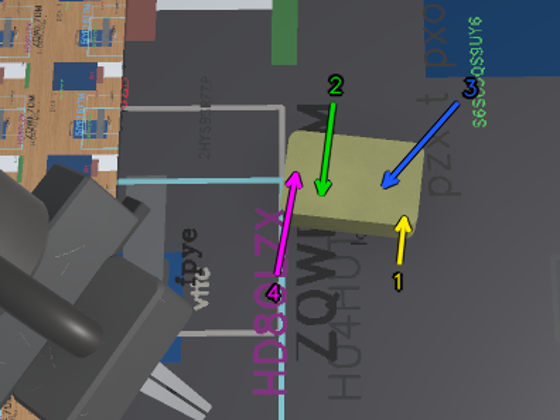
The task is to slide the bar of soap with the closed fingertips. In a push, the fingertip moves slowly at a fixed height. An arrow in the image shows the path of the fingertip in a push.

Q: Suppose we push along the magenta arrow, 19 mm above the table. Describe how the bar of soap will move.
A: It slides, and turns clockwise by about 25° (seen from above).
